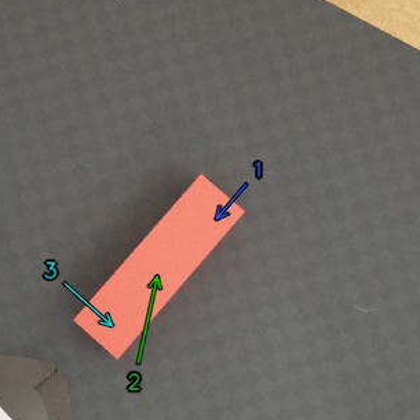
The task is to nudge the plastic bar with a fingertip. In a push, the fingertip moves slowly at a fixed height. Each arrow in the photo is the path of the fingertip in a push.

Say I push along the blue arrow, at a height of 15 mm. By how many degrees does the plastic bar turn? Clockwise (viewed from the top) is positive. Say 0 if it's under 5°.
0
